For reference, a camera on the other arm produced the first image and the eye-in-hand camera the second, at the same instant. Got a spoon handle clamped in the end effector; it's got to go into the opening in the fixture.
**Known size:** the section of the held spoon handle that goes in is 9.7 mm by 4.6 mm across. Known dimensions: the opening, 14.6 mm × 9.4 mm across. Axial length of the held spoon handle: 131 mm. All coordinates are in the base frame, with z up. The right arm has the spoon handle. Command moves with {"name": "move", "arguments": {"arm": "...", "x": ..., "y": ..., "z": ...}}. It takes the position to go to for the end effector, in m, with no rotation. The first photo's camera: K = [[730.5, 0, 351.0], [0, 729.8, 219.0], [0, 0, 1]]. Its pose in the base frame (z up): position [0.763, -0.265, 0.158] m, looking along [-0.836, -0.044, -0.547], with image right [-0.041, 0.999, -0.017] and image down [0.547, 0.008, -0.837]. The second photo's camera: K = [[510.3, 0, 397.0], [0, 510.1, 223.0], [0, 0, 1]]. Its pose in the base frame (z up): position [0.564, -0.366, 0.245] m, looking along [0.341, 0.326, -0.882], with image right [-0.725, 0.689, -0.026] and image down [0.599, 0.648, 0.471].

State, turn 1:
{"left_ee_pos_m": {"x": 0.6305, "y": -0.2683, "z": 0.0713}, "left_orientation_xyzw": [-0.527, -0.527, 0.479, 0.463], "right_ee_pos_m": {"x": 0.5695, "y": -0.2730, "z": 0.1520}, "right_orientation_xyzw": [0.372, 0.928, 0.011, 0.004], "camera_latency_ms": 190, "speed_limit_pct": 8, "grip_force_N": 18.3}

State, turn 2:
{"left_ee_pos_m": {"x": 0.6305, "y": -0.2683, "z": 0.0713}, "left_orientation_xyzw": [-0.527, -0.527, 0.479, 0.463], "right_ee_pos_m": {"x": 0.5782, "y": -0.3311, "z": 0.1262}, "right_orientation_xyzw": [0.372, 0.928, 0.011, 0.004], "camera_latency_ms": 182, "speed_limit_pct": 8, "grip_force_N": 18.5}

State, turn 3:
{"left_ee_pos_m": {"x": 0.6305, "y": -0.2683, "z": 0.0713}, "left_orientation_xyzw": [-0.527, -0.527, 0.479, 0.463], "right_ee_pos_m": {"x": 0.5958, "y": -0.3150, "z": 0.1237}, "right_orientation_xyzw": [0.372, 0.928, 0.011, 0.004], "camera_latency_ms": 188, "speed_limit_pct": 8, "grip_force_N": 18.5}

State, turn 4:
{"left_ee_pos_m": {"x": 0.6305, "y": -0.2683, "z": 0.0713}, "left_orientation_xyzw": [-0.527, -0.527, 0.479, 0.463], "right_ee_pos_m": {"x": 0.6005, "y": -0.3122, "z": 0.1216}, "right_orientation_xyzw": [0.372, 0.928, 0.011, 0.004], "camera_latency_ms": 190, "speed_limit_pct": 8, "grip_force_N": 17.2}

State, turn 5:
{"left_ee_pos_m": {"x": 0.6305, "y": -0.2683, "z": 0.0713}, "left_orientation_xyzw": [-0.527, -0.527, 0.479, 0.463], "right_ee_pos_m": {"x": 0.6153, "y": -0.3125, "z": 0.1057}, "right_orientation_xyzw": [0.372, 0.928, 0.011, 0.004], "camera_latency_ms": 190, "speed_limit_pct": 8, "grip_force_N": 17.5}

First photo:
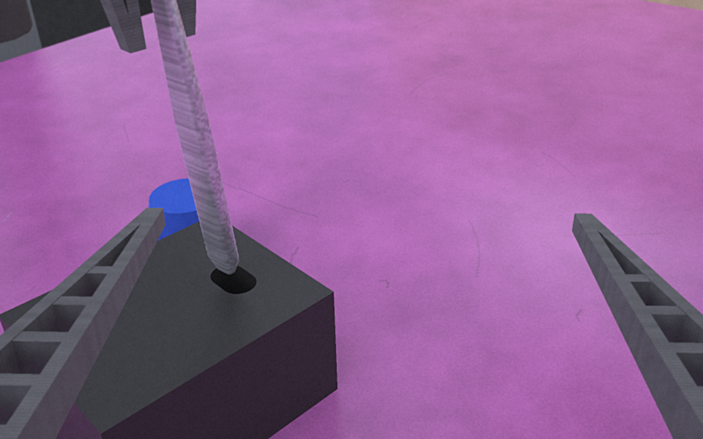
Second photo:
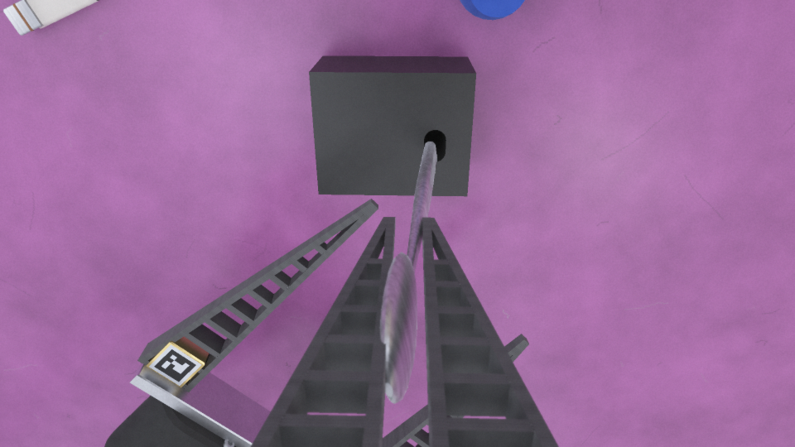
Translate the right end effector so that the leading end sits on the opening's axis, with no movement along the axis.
{"name": "move", "arguments": {"arm": "right", "x": 0.6143, "y": -0.3112, "z": 0.1057}}

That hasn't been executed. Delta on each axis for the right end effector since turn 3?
{"x": 0.0195, "y": 0.0025, "z": -0.0180}
